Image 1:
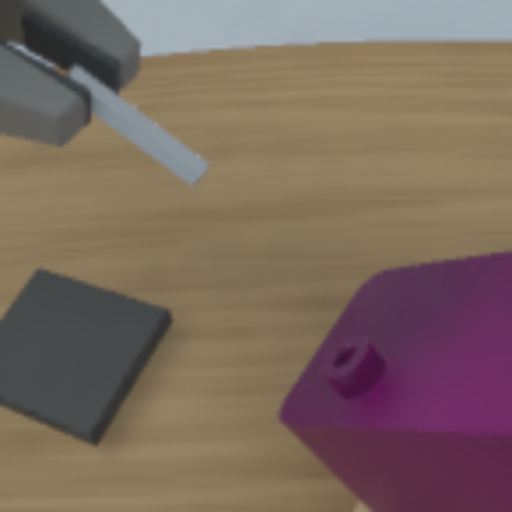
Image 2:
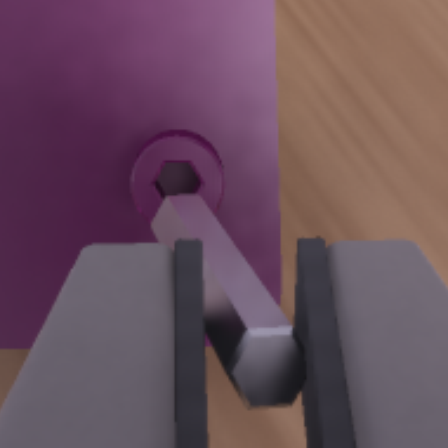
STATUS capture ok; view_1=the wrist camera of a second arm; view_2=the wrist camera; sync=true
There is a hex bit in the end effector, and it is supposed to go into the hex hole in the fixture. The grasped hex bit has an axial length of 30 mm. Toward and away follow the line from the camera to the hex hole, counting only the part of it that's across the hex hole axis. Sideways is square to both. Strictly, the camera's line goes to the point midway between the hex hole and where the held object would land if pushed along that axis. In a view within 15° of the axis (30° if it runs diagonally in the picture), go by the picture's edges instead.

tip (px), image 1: [200, 174]
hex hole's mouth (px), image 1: [343, 356]
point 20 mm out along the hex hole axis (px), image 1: [284, 289]
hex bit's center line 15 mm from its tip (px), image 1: [134, 125]
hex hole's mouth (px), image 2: [177, 184]
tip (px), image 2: [182, 222]
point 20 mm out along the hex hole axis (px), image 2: [176, 216]
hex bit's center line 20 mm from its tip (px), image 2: [233, 308]
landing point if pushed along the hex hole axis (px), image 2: [183, 140]
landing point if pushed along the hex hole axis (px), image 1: [359, 358]
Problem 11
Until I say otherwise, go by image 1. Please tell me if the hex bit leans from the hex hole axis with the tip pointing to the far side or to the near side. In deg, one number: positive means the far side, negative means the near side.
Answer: 1
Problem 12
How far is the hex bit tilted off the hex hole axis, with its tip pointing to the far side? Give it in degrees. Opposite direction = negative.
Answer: 1
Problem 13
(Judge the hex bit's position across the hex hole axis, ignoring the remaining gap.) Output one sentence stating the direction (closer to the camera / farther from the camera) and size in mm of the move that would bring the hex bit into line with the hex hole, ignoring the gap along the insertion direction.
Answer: Move it 5 mm farther from the camera.
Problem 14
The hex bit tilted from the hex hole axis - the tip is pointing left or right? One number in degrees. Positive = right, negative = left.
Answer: 12
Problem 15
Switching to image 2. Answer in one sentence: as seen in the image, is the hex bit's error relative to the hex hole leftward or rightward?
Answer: Its error is rightward.
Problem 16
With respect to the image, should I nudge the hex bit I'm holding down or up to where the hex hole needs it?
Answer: down
